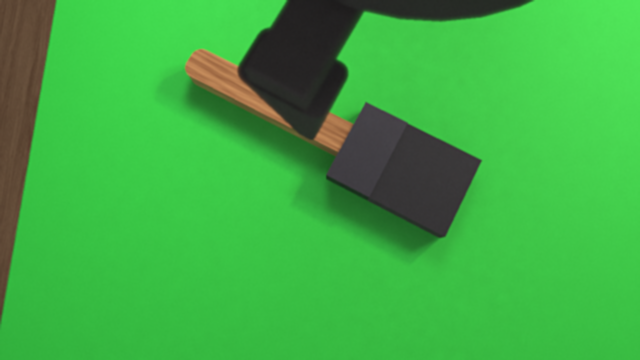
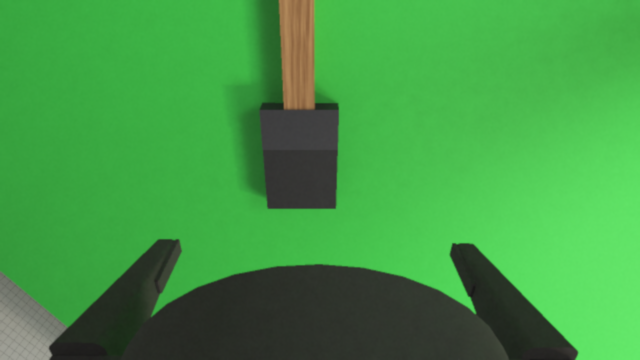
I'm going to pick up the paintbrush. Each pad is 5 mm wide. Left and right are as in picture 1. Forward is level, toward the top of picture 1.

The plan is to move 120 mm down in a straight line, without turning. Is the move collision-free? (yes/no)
yes
